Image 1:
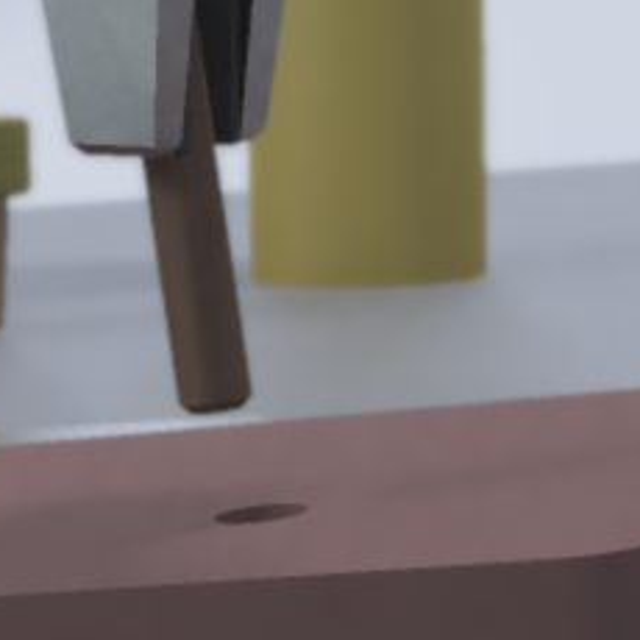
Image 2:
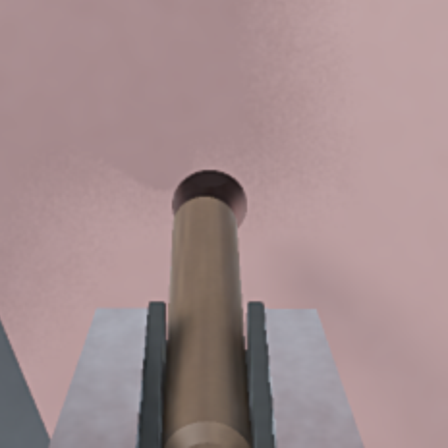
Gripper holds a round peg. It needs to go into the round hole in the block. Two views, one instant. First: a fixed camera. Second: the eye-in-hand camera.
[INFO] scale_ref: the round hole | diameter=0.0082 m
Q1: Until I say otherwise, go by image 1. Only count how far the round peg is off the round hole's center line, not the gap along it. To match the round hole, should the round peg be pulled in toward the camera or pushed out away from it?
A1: Pulled in
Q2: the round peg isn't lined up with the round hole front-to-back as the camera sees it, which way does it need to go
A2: forward, toward the camera
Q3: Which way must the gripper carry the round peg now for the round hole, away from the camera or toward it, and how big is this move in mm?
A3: Toward the camera, 1 mm.
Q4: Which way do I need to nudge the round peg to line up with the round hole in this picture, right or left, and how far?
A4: Right, 2 mm
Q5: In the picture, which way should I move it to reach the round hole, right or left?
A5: right
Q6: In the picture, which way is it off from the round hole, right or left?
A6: left
